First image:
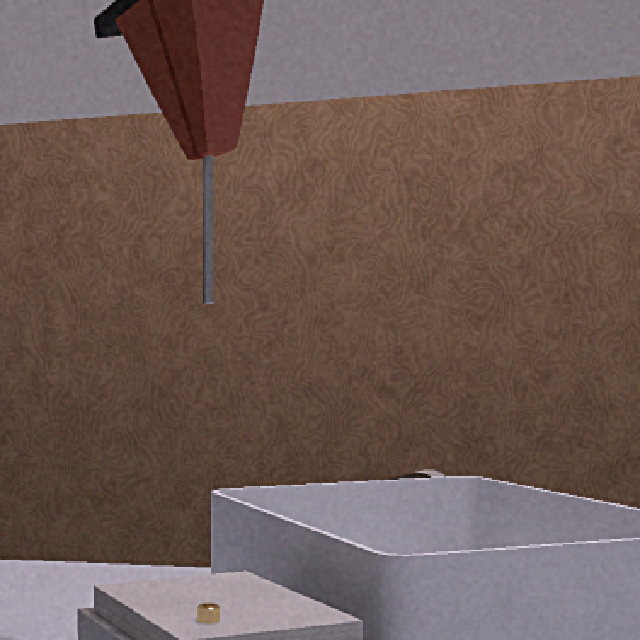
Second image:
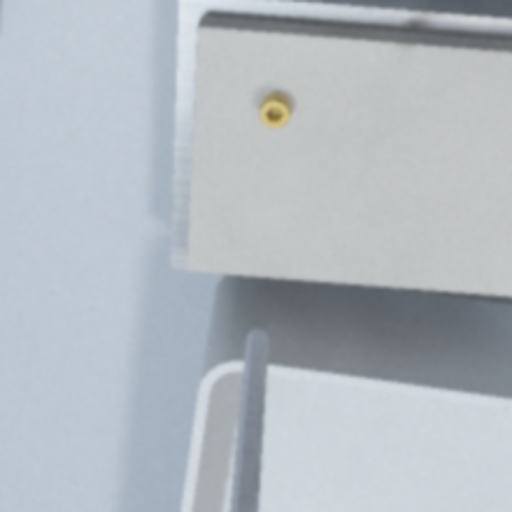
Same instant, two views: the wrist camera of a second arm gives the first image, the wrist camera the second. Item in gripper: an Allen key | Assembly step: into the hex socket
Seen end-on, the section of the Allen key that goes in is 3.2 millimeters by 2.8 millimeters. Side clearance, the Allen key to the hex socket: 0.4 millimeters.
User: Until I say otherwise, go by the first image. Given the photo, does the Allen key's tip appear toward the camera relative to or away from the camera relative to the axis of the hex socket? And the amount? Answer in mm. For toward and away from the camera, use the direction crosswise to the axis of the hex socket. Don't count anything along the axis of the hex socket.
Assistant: 0.2 mm away
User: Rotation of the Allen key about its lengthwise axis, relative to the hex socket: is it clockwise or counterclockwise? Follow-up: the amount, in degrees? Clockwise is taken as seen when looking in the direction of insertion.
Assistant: Hard to tell from this view: somewhere between 28° clockwise and 10° counterclockwise. A closer look or another angle would help.
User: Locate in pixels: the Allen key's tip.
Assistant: (208, 303)
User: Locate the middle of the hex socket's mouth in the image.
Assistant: (208, 605)
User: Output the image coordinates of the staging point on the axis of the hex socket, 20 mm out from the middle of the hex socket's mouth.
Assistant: (208, 540)
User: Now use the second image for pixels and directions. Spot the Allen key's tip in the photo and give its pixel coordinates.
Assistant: (257, 337)
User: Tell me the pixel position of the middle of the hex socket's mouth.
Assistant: (274, 114)
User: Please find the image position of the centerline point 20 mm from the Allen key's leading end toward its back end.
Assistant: (251, 425)
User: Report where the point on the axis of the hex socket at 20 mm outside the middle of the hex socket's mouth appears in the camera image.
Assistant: (271, 149)
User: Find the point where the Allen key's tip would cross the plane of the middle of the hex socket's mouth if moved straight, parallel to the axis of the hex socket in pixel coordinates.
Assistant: (275, 114)
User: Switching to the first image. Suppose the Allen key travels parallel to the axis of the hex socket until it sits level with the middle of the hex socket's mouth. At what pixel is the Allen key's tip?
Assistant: (208, 605)
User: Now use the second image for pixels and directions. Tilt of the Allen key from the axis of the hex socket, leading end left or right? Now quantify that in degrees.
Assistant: 0°
